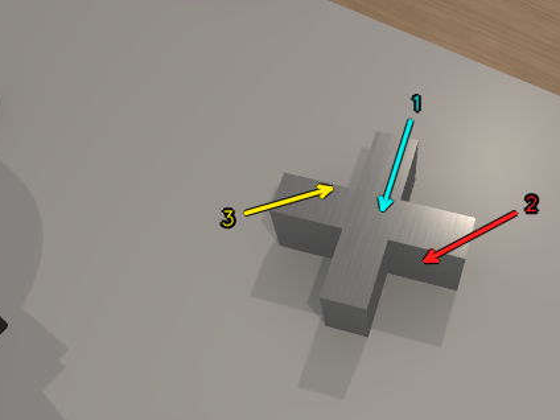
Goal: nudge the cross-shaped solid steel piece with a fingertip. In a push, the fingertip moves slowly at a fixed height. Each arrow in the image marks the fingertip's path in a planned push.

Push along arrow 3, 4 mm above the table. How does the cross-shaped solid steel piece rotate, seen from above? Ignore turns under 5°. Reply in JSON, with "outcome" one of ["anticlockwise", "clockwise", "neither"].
{"outcome": "clockwise"}

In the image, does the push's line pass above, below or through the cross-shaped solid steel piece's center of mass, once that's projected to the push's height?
Above it

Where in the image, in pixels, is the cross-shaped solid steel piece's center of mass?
(372, 232)

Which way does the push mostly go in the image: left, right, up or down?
right

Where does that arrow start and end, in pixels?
From (245, 213) to (330, 188)
